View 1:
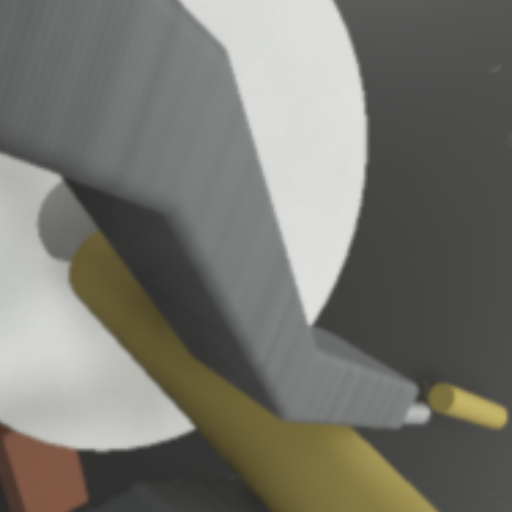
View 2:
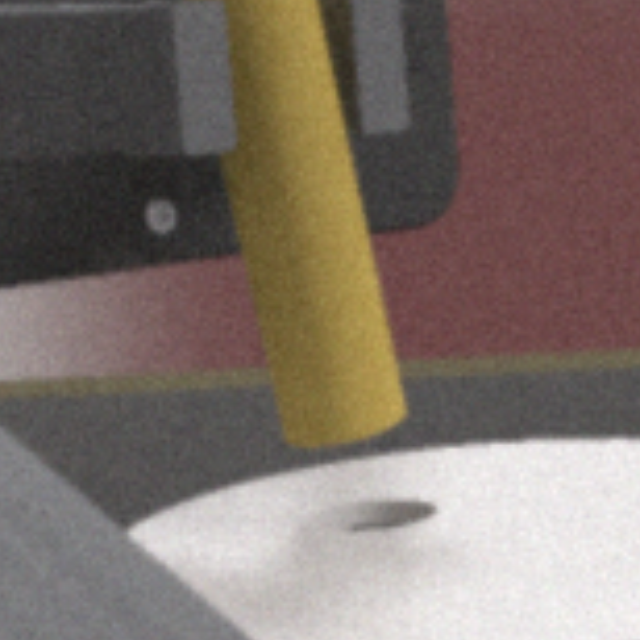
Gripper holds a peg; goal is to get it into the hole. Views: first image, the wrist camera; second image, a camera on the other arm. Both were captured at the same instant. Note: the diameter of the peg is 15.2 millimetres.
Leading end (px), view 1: [116, 267]
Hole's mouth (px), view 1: [84, 223]
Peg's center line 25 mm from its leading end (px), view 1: [209, 363]
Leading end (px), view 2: [345, 423]
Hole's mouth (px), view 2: [376, 514]
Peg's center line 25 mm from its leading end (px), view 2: [301, 229]
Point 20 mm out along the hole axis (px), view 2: [366, 354]
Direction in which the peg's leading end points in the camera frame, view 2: [0.19, 0.96, 0.21]
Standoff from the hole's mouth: 11.8 mm
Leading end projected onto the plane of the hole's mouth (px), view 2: [351, 517]
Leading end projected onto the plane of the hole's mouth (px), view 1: [72, 238]
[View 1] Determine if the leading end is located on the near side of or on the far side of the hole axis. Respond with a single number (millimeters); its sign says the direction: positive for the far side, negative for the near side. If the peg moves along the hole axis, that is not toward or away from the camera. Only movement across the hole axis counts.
-0.2
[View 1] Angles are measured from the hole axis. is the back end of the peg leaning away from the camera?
yes
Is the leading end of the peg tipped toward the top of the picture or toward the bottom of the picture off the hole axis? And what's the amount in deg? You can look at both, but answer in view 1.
9.8° up
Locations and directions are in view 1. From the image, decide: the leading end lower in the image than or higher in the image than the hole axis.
Lower
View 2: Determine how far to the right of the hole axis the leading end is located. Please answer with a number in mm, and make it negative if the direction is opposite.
-3.1
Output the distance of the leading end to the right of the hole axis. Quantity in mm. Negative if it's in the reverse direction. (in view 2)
-3.1
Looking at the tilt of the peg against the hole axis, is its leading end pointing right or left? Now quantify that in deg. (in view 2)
8.6° right
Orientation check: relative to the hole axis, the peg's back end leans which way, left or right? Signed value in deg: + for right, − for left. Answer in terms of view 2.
-8.6
